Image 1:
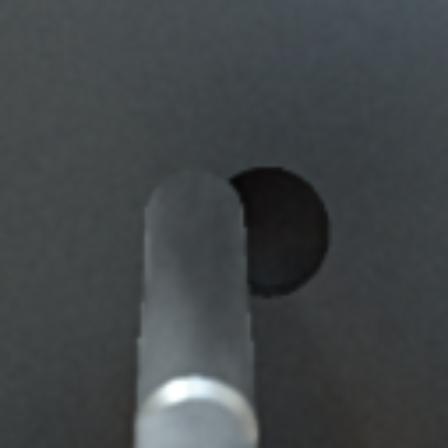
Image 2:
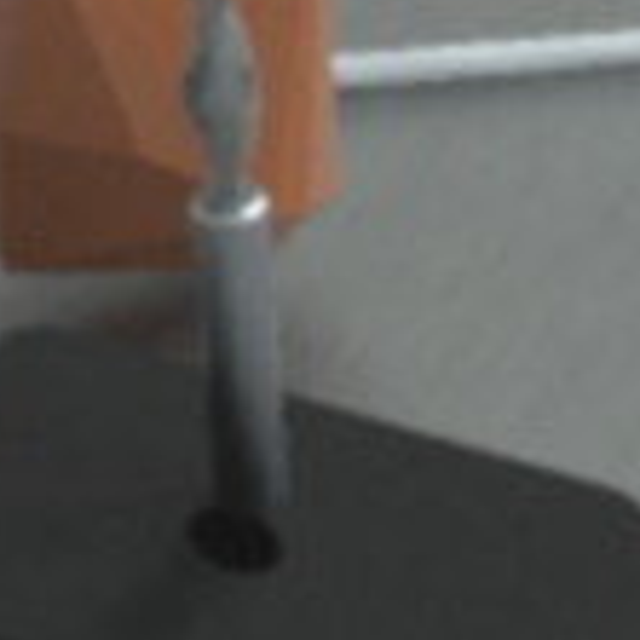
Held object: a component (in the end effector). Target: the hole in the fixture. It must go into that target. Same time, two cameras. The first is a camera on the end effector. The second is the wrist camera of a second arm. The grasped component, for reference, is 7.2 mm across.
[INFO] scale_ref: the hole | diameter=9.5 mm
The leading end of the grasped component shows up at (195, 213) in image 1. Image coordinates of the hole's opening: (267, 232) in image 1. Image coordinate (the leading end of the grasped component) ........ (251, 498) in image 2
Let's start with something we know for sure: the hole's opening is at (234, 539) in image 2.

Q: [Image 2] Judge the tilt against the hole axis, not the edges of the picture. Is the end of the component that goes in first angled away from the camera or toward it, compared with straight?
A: away
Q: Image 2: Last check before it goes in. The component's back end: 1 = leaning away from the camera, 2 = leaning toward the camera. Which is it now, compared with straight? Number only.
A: 2
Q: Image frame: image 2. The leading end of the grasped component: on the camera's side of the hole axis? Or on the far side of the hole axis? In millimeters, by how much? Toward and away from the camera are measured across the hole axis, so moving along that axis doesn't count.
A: far side, 5.5 mm
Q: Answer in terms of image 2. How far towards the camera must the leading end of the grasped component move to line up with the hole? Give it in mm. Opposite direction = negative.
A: 5.5
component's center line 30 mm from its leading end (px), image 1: (196, 406)
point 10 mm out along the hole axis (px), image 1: (263, 236)
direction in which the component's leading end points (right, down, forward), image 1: [-0.06, -0.60, 0.80]
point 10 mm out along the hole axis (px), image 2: (265, 452)
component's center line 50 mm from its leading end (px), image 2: (216, 49)
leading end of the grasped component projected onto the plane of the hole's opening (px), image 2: (248, 508)
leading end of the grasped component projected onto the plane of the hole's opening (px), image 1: (196, 213)
